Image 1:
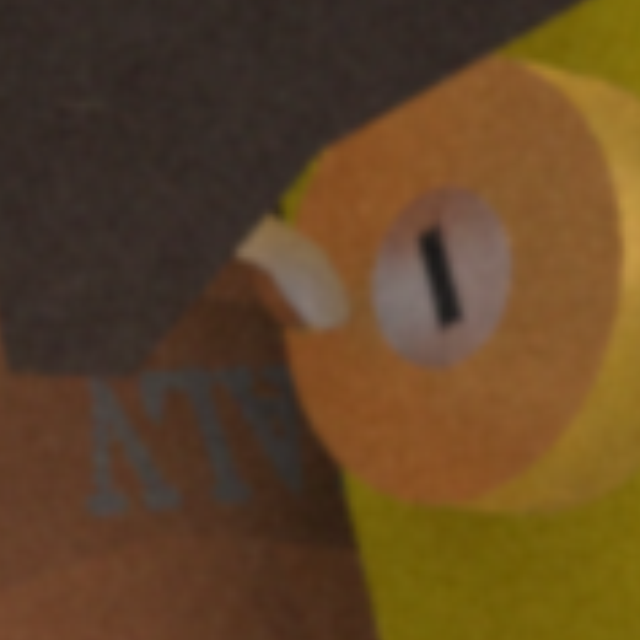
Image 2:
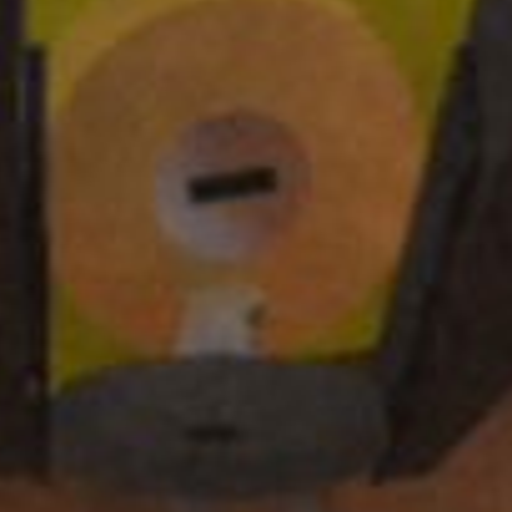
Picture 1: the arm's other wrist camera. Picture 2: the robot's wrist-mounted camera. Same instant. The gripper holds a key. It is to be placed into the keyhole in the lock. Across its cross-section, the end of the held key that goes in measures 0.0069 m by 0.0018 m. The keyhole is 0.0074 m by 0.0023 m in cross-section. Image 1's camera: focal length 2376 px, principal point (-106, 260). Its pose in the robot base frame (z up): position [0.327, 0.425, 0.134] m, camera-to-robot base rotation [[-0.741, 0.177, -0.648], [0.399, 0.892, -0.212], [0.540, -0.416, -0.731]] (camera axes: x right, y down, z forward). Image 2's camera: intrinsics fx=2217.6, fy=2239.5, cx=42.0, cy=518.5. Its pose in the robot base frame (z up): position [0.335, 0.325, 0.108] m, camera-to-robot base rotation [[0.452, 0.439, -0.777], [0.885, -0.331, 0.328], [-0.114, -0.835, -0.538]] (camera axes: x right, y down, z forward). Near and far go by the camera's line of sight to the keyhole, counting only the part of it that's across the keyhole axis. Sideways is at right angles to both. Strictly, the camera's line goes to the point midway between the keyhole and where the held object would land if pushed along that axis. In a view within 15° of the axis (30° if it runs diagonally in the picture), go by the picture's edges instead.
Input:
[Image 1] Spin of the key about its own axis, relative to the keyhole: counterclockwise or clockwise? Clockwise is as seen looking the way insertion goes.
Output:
Clockwise
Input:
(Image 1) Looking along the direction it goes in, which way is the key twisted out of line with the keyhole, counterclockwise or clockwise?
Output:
It's twisted 5.6° clockwise out of line.
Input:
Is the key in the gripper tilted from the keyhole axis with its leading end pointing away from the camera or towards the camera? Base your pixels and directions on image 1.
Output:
Away
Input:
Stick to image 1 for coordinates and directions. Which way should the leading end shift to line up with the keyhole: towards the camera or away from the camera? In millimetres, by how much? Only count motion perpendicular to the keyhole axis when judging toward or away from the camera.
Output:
Towards, 8.1 mm
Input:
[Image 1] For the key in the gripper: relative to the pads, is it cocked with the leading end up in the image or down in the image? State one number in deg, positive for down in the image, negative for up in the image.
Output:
5.5
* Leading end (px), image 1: (338, 313)
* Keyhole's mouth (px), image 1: (440, 277)
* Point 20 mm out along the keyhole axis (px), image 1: (224, 240)
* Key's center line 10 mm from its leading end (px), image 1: (254, 257)
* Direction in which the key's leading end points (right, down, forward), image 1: [0.70, 0.40, 0.59]
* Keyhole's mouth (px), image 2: (232, 185)
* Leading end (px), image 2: (231, 293)
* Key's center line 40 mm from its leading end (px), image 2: (213, 452)
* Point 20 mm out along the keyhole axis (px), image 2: (289, 295)
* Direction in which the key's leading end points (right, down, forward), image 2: [0.11, -0.35, 0.93]
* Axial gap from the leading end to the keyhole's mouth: 1.2 mm
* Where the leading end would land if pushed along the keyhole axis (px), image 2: (228, 286)
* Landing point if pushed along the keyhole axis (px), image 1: (350, 315)
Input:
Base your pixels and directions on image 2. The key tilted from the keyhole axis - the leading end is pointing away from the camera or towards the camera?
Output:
Away
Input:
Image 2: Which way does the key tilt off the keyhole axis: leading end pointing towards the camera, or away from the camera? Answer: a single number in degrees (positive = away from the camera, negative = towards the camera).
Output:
16.3
